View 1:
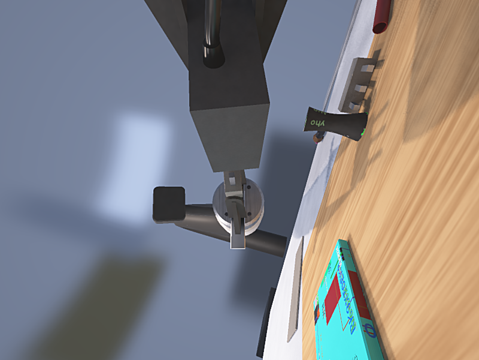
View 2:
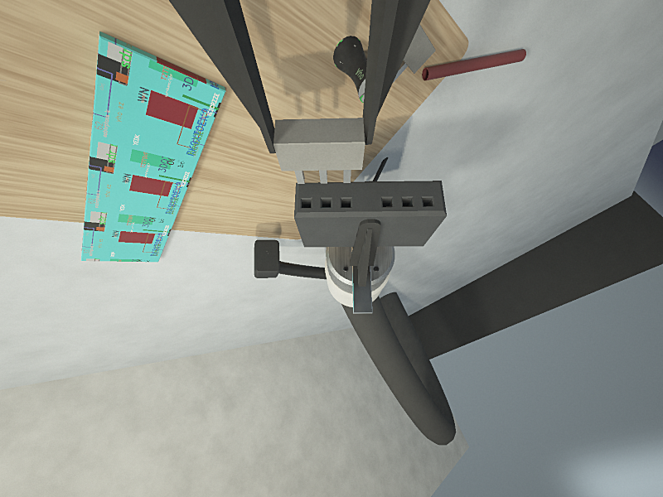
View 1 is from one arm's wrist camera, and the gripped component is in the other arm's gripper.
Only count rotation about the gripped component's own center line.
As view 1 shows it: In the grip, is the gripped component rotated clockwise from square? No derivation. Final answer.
No
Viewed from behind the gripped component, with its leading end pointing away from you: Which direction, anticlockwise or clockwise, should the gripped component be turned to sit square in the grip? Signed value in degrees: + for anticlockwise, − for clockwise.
5
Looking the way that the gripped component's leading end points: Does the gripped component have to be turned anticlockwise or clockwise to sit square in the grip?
Anticlockwise
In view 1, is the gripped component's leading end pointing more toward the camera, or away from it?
Toward
